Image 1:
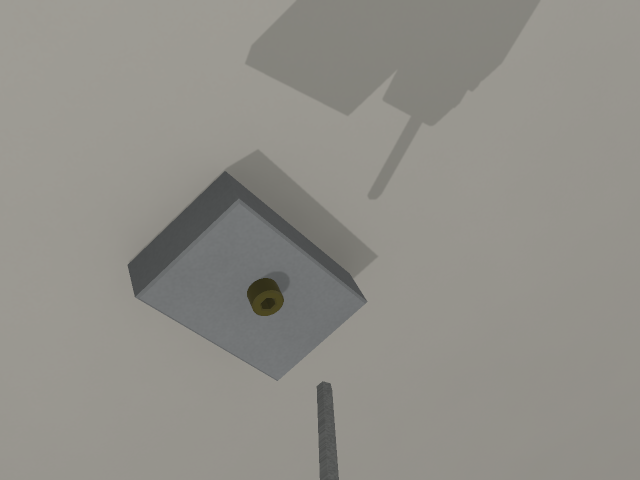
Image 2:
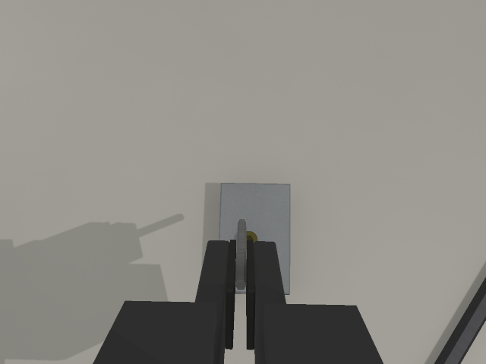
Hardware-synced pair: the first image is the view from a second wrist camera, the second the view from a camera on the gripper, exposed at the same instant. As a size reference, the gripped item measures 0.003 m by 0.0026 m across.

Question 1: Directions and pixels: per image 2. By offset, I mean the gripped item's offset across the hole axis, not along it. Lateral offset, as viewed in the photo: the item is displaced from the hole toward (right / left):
Left
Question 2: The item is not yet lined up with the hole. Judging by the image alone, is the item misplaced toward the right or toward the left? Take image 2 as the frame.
Toward the left
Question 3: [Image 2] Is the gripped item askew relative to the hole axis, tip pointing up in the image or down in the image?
Up
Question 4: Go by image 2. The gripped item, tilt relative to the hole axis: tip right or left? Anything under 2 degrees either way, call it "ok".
ok
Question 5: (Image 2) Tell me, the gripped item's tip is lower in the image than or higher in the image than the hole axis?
Higher
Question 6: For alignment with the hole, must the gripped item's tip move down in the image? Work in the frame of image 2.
Yes
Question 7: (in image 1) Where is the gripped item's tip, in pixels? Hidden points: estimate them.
(324,387)
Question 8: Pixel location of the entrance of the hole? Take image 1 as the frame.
(268,304)
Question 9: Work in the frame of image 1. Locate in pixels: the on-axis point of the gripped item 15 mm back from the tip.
(326,434)
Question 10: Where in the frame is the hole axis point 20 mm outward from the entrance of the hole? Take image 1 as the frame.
(299,371)
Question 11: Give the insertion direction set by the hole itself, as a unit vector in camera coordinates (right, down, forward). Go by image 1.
[-0.34, -0.55, 0.76]
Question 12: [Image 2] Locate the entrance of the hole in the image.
(248,239)
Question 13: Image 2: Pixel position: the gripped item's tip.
(241,222)
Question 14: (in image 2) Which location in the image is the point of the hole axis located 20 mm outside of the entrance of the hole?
(247,232)
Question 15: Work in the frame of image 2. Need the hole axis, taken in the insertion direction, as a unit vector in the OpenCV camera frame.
[0.04, 0.24, 0.97]
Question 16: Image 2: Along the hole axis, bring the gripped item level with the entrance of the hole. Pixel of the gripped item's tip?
(243,232)
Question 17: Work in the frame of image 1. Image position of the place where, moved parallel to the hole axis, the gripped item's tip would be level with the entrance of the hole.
(283,303)
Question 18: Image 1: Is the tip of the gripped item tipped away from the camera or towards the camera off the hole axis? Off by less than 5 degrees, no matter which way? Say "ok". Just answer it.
Away
